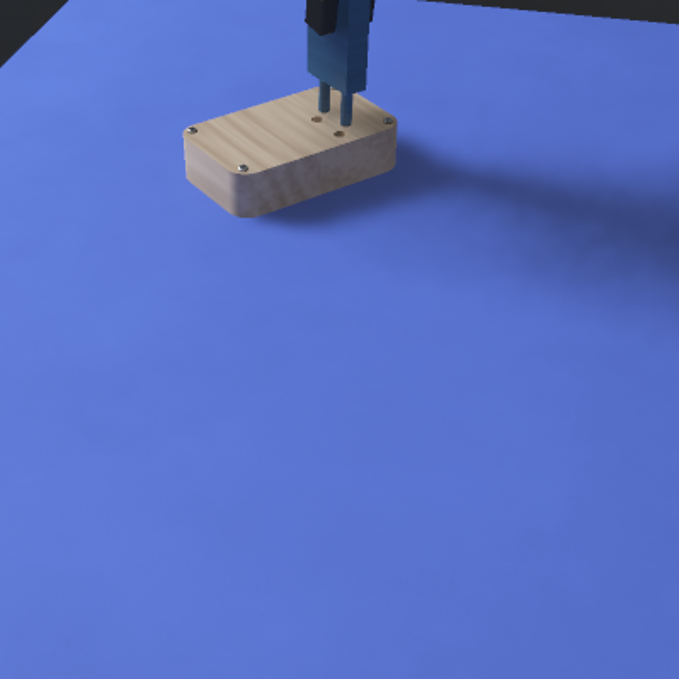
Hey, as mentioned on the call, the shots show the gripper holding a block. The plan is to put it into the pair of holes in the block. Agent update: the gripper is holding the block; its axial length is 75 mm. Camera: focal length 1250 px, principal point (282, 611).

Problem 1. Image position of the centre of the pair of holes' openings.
(328, 126)
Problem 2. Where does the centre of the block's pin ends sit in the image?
(334, 118)
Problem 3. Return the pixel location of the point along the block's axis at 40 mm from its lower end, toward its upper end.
(337, 23)
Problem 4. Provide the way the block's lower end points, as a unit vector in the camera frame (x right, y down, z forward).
[0.00, 0.71, 0.70]
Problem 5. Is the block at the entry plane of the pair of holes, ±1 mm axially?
yes
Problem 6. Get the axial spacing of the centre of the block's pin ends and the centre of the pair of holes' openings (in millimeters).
0.4 mm
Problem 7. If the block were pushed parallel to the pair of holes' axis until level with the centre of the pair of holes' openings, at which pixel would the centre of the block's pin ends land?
(334, 118)
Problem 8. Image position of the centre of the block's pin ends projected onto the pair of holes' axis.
(328, 125)
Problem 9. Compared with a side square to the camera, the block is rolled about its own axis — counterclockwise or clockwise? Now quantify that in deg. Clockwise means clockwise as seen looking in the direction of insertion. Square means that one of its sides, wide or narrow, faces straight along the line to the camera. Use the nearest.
counterclockwise, 35.1°
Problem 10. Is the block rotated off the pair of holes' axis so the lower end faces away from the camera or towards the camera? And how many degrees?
towards, 1.9°
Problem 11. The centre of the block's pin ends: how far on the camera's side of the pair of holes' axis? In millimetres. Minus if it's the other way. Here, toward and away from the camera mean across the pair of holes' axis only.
-7.6
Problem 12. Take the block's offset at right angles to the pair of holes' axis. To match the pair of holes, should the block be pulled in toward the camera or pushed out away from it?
Pulled in
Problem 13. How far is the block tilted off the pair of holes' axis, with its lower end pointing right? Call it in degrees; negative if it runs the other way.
-1.0
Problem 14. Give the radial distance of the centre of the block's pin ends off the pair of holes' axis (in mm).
8.0 mm
